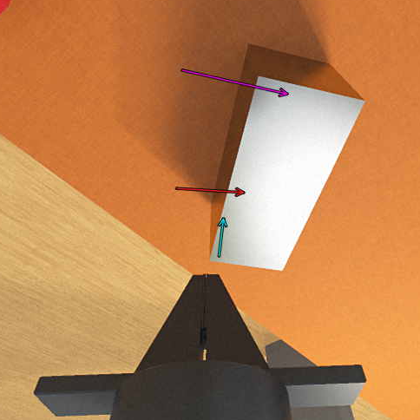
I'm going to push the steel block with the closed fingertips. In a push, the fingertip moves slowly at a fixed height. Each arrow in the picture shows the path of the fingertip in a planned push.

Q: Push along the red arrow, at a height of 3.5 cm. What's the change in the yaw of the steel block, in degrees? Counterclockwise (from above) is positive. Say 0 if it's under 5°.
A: 26

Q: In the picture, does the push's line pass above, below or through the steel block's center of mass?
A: Below it

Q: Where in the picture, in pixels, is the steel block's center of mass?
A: (266, 167)

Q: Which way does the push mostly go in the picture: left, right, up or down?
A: right

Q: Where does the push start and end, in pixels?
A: From (176, 188) to (243, 192)
